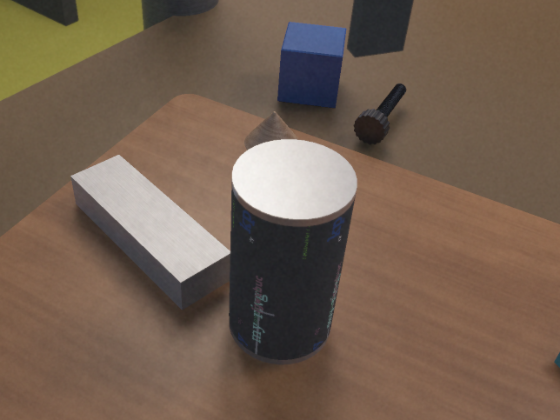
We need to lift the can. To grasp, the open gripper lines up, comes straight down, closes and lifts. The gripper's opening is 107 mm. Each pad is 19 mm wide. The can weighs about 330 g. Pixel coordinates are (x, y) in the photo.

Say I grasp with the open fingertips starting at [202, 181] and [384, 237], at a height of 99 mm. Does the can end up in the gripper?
Yes.
